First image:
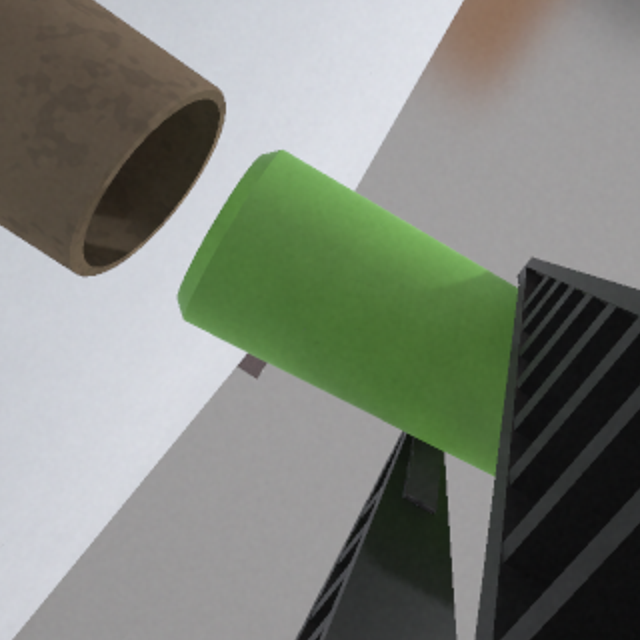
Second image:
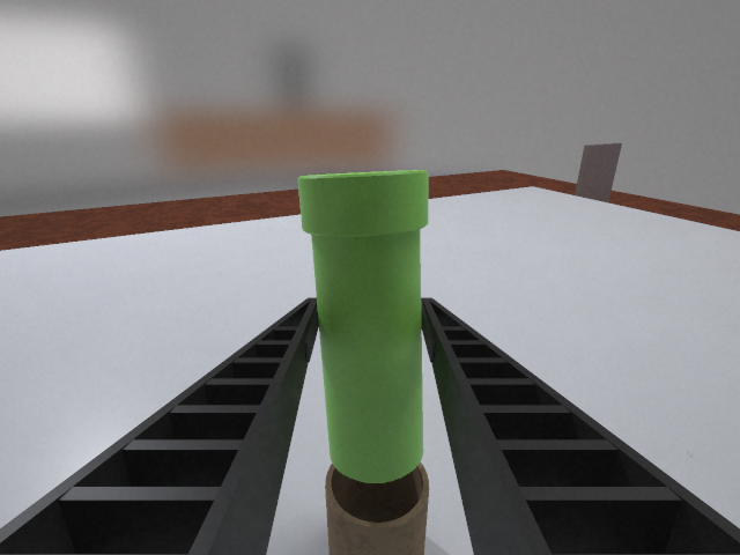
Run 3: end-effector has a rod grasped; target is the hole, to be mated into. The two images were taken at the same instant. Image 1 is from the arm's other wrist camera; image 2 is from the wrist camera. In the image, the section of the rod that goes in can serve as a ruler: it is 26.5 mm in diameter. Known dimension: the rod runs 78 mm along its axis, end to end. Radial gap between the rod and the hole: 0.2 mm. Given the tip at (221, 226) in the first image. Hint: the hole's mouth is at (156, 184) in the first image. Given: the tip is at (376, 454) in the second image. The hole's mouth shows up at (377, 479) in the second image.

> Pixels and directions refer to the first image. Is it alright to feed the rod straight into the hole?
No. Swing the rod's tail end 6° toward the bottom of the picture and 7° nearer to the camera, pivoting on its tip. Then guide it straight in.
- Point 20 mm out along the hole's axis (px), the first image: (284, 270)
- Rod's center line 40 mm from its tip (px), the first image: (471, 363)
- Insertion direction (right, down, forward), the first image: [-0.81, -0.57, -0.13]
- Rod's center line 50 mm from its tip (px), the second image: (368, 285)
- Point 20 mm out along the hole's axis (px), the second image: (377, 426)
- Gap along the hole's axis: 10 mm
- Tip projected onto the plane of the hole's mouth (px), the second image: (376, 479)
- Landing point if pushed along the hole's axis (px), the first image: (156, 183)
